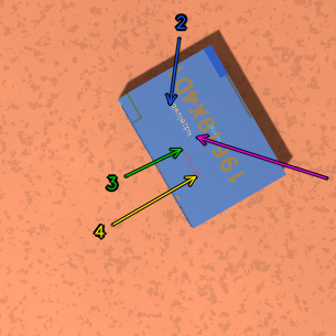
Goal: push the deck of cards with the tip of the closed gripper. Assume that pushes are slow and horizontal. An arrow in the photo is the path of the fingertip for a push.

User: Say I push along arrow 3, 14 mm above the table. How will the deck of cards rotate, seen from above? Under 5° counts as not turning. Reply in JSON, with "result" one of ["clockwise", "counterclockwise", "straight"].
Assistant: {"result": "straight"}
